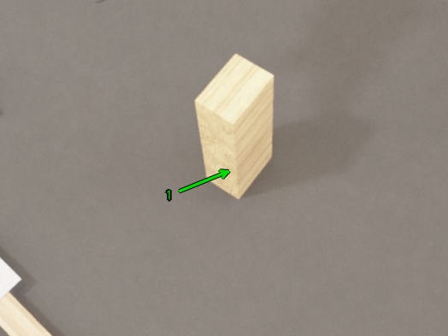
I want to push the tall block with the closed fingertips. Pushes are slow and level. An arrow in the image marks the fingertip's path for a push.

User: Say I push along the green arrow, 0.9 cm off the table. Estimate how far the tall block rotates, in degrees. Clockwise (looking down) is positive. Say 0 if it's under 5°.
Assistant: 0
